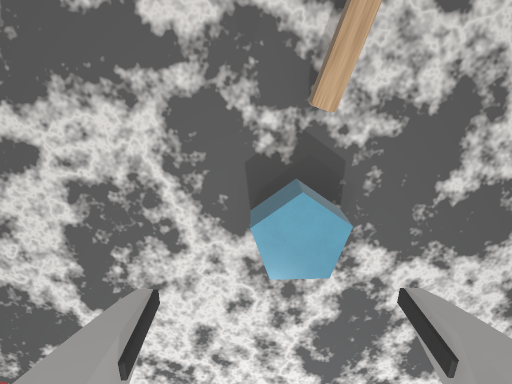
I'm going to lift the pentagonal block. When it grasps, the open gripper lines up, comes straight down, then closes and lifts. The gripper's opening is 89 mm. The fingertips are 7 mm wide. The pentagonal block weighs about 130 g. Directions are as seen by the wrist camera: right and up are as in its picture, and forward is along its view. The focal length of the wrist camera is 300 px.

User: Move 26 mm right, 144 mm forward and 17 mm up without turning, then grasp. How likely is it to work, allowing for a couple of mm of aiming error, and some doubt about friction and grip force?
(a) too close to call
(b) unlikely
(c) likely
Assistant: c

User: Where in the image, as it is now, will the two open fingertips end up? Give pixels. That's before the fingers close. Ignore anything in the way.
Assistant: [244, 216] and [348, 216]

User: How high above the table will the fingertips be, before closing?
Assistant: 8 mm
